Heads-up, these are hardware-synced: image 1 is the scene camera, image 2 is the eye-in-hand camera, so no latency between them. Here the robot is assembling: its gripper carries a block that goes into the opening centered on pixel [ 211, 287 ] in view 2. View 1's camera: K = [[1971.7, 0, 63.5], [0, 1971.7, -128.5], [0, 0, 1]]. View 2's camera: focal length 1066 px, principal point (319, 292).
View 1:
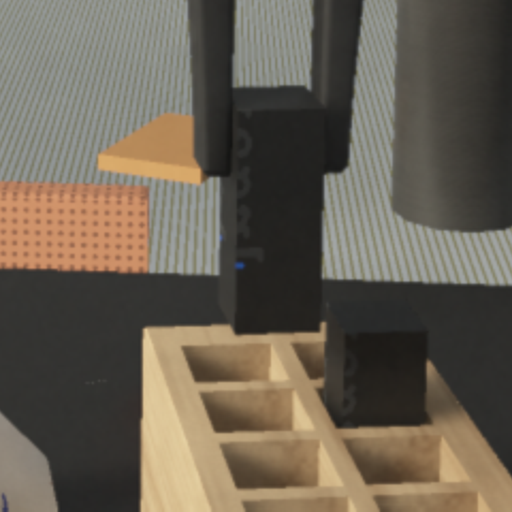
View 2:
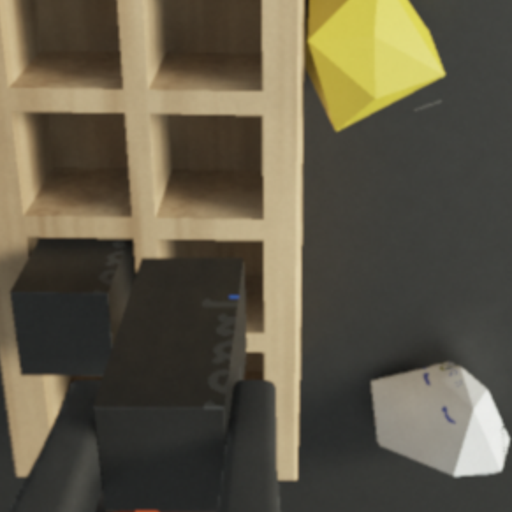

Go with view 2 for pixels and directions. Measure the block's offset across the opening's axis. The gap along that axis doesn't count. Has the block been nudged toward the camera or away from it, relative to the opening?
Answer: Toward it

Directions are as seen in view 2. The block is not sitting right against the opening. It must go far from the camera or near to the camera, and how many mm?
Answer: Far from the camera, by 9 mm.

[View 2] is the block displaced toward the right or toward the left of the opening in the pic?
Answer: toward the left

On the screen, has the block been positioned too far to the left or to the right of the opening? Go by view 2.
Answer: It has been positioned too far to the left.
